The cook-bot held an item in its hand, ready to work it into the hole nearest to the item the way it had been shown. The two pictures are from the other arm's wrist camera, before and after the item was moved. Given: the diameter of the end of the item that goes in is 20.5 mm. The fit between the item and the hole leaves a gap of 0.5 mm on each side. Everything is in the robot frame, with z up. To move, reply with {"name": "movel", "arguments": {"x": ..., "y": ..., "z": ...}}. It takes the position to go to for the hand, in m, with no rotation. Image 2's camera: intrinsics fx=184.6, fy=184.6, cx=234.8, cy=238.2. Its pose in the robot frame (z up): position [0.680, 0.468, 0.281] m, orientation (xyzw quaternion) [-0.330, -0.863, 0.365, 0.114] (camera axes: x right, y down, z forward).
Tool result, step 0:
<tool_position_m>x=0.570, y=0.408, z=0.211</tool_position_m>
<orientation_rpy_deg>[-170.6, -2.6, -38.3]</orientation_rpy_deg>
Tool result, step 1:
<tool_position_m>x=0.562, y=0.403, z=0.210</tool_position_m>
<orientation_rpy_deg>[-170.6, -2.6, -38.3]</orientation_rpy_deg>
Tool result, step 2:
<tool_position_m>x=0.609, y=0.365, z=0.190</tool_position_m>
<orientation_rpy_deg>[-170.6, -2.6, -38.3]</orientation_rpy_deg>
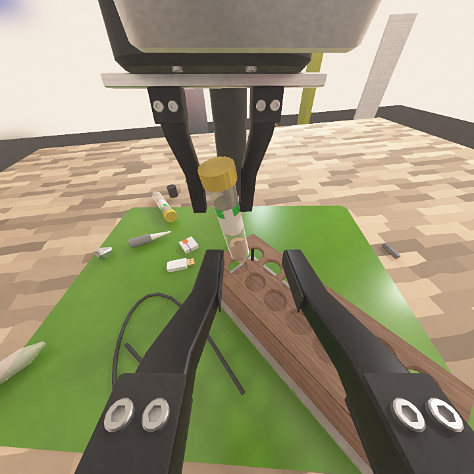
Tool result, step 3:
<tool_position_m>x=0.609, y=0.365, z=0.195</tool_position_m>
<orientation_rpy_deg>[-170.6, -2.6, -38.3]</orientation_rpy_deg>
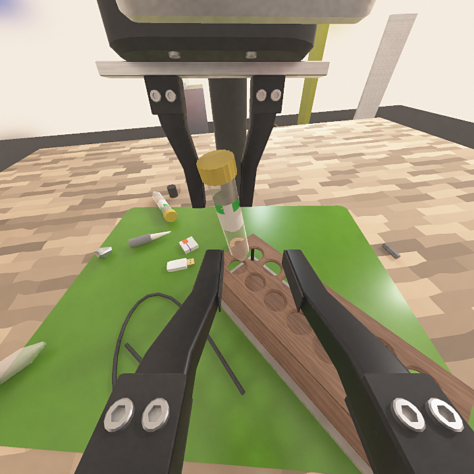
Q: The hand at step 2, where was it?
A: x=0.609, y=0.365, z=0.190

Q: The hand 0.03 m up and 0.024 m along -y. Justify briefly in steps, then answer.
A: Now at x=0.609, y=0.365, z=0.195
Move by x=0.000, y=-0.024, z=0.030
x: 0.609 + 0.000 = 0.609
y: 0.365 - 0.024 = 0.341
z: 0.195 + 0.030 = 0.225
Answer: {"name": "movel", "arguments": {"x": 0.609, "y": 0.341, "z": 0.225}}
